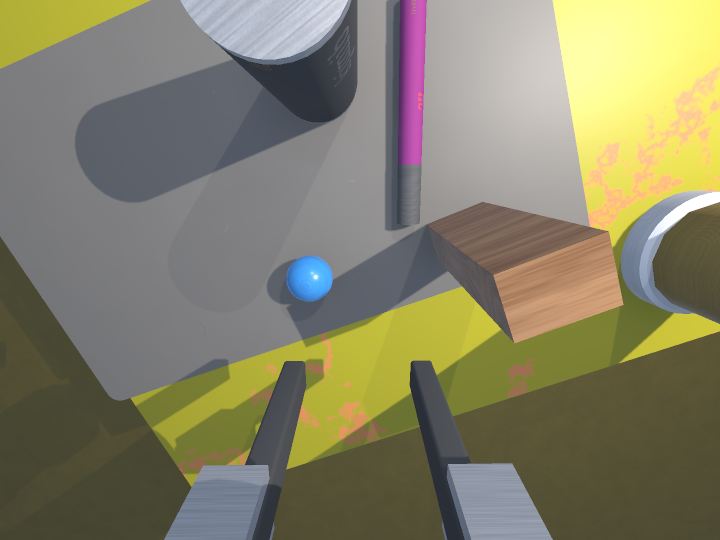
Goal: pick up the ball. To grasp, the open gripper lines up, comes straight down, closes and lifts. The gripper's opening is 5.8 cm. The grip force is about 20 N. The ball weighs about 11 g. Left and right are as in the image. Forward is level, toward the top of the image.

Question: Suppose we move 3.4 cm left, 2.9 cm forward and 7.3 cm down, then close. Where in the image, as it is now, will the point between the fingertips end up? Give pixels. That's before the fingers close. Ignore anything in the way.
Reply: (312, 283)

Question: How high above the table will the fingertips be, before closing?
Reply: 1.2 cm

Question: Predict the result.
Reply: It's held firmly, and lifts cleanly.
